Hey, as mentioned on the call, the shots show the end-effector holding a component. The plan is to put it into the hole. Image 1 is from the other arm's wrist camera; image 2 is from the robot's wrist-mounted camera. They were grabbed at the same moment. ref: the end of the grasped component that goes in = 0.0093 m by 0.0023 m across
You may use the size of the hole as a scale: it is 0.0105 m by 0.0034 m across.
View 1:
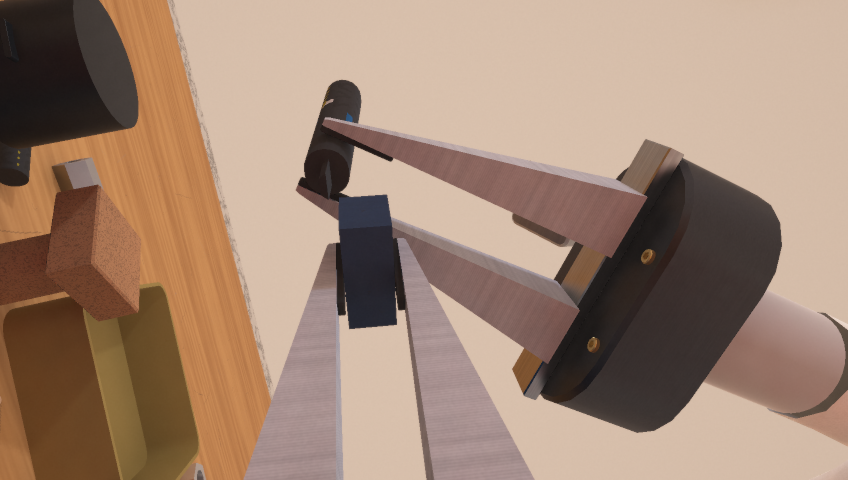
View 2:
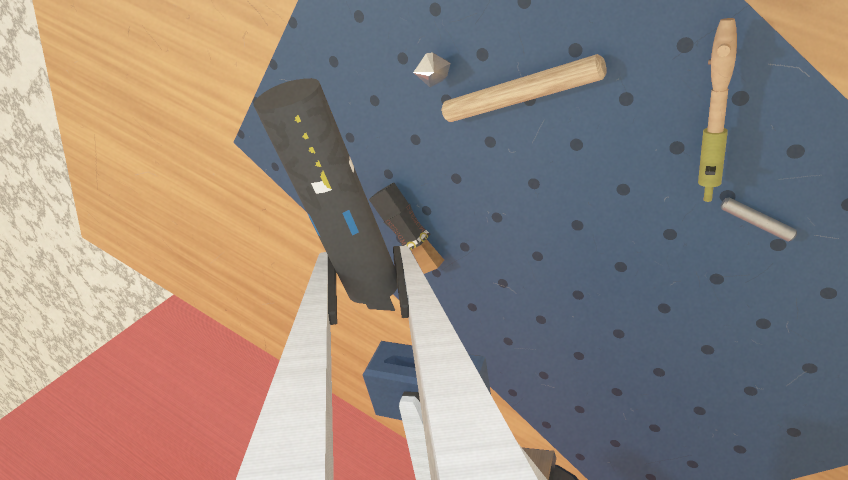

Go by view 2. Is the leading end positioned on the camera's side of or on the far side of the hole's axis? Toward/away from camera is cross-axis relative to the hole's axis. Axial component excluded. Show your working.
View 2: leading end at (382, 307), hole at (401, 360)
View 1: leading end at (323, 187), hole at (367, 224)
Let g be the gap along the axis, d the offset away from view 2's camera, and s the offset to the right in view 2
s ≈ -1.1 mm
In view 2 it looks 16.7 mm out along the axis: 0.7 g + 0.72 d = 16.7
In view 1 it looks -12.1 mm across the axis (right is positive): -0.83 d - 0.56 s = -12.1
Solving: g = 8.1 mm, d = 15.3 mm
So: far side
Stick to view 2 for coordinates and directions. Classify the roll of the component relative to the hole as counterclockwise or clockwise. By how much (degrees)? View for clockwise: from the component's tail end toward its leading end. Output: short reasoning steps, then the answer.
Across its leading end, its midline runs from (369, 306) to (396, 308)
Matched to the hole, that would run from (369, 306) to (396, 308)
So it's rolled about 0°
So: 0 degrees
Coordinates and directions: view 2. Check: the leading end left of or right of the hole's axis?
left
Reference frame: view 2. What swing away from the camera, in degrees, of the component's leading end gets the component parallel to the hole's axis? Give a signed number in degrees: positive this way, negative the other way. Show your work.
If it were straight, the component would be seen about 50° from end-on
It's seen about 48° from end-on
Its tail end leans 50 - 48 = 2° towards the camera, so its leading end points away from the camera
So: -2
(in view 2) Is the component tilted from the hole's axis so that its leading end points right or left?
right
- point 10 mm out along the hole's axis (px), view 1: (366, 209)
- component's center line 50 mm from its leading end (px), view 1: (339, 119)
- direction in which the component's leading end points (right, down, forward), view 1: [0.02, 0.57, -0.82]
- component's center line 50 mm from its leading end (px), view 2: (320, 169)
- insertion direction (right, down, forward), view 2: [0.17, 0.81, 0.56]
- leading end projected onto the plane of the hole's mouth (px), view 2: (388, 327)
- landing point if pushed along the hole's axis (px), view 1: (322, 199)
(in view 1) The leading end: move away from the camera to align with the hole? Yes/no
yes
